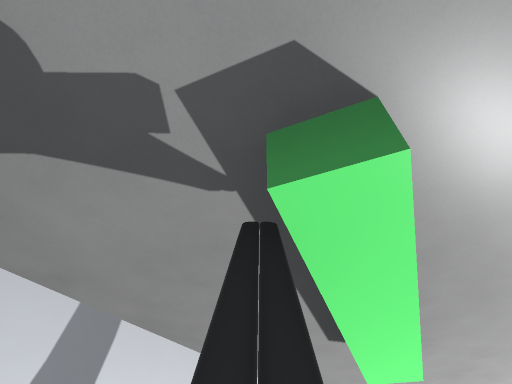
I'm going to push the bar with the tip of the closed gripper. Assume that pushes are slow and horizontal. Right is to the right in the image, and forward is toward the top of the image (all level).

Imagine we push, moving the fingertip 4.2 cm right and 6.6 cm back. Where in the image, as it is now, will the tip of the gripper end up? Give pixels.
(340, 309)

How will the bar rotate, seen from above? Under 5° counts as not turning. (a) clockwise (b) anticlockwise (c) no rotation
c

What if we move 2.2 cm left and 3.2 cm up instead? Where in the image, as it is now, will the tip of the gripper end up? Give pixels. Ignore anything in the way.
(179, 310)
